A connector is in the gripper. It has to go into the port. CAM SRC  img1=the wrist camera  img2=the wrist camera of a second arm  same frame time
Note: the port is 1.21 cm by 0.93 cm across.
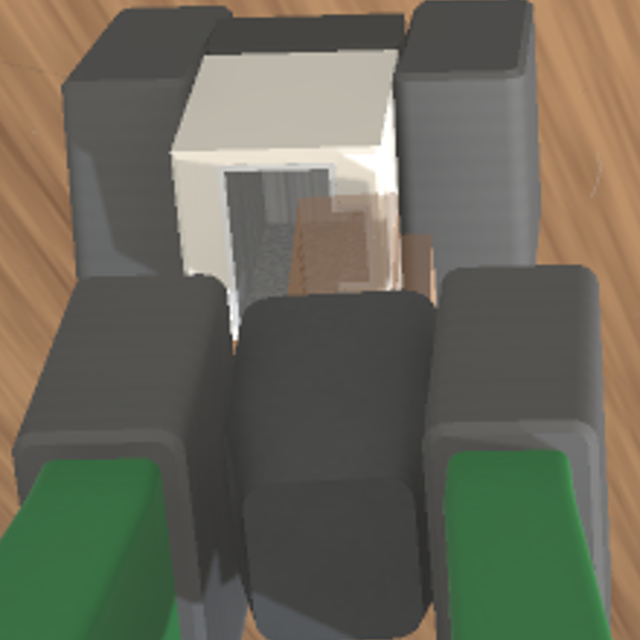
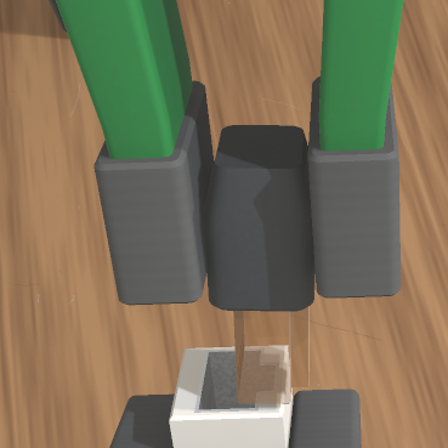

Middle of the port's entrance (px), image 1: (283, 248)
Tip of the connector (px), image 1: (353, 268)
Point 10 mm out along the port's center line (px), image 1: (265, 323)
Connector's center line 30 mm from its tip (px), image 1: (336, 528)
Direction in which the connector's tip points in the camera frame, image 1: [-0.02, -0.38, 0.92]
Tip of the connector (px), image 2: (266, 375)
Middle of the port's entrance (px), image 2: (230, 379)
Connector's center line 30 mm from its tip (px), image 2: (261, 170)
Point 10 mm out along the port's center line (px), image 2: (223, 316)
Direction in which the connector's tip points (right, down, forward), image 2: [-0.02, 0.85, 0.53]
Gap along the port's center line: 1.1 mm
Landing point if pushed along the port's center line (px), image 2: (267, 382)
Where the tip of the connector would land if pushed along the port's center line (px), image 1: (355, 259)
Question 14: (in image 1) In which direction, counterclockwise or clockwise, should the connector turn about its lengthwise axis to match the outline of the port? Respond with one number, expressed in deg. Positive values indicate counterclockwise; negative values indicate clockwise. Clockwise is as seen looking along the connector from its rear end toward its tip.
0
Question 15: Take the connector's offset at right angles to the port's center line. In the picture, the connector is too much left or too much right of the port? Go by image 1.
Too much right
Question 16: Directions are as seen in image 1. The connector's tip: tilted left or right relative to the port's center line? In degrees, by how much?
Left, 3 degrees
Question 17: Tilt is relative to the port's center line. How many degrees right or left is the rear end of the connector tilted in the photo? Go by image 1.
3° right.
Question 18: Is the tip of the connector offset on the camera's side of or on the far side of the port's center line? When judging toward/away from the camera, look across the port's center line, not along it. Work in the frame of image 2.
Camera's side
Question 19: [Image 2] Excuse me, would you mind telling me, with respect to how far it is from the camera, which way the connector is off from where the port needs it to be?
Too near the camera
